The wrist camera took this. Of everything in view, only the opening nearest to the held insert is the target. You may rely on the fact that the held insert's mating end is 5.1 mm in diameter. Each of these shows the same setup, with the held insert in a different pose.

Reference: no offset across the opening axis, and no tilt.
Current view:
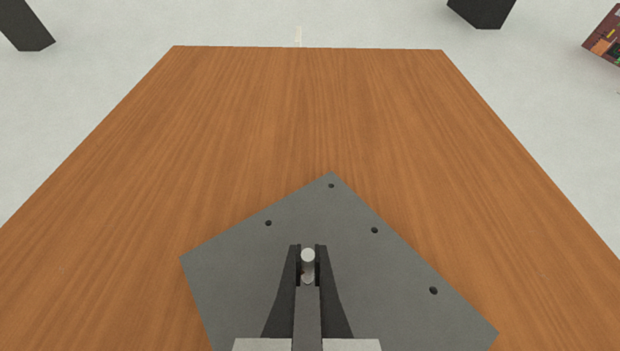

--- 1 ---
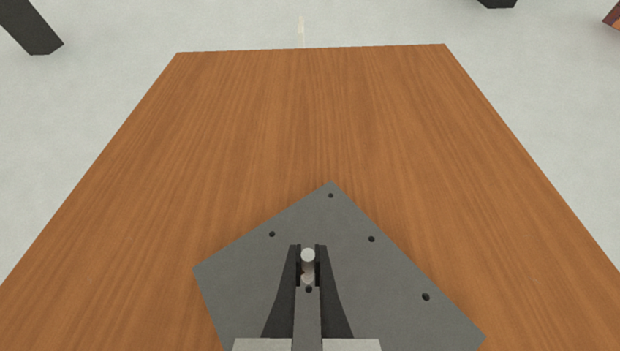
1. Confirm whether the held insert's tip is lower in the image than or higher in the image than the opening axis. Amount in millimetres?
Higher, 1 mm

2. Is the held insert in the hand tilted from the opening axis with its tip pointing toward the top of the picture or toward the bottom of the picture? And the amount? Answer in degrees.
Down, 2°

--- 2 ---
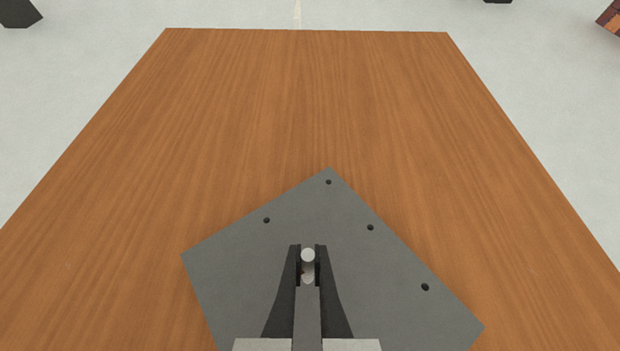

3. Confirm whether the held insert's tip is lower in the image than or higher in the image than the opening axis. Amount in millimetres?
Lower, 3 mm

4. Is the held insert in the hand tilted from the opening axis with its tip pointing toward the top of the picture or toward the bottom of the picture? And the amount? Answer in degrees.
Down, 5°

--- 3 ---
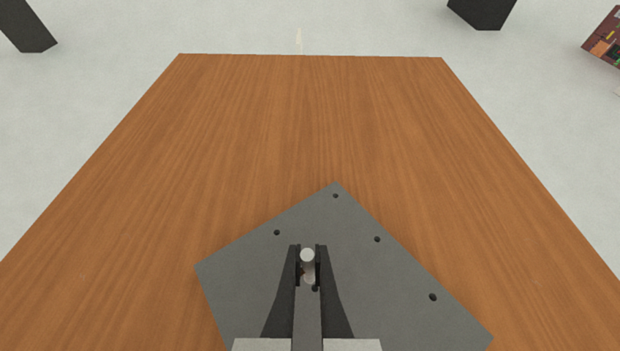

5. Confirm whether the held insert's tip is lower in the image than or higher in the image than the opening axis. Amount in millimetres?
Higher, 1 mm

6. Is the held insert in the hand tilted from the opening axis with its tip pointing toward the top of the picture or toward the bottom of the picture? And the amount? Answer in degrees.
0°

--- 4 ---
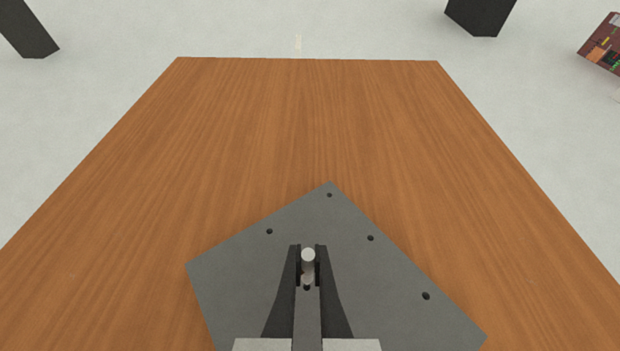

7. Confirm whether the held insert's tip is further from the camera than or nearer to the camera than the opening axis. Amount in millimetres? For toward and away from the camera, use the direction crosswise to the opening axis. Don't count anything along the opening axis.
0 mm

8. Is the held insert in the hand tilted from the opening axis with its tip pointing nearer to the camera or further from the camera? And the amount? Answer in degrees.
0°

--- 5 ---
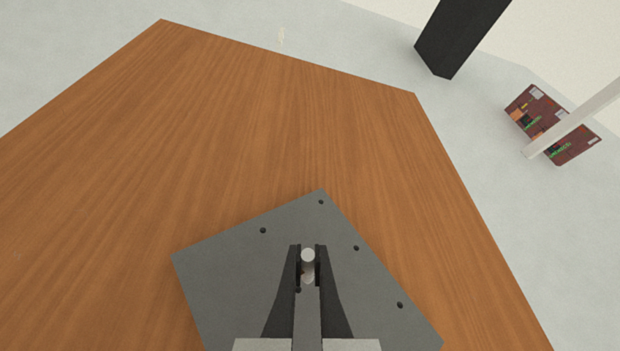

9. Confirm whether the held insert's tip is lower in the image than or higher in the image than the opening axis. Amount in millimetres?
0 mm

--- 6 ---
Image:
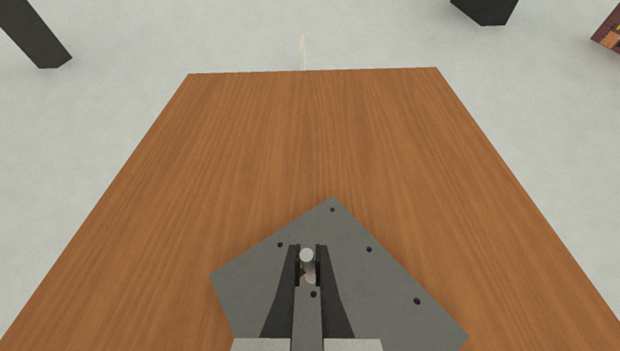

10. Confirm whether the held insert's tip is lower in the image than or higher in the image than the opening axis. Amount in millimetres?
Lower, 2 mm

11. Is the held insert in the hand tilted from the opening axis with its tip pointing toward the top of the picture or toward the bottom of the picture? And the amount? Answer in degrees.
0°

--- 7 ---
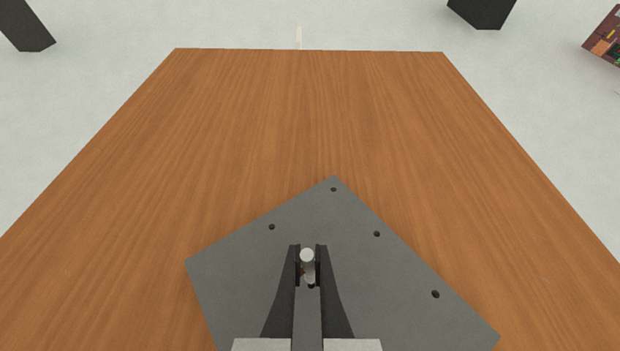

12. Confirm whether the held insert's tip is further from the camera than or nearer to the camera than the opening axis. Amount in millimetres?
Further, 1 mm
